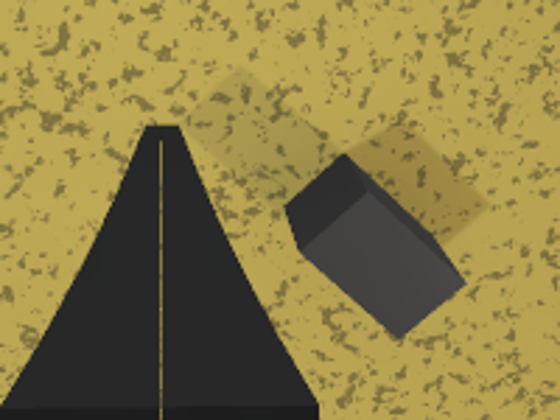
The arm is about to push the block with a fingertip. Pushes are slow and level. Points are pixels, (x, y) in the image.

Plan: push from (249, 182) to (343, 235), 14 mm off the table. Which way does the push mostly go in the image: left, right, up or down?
right

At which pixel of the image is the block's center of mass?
(370, 243)

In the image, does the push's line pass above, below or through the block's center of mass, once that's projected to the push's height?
Through it

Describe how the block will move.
It slides along with almost no turn.
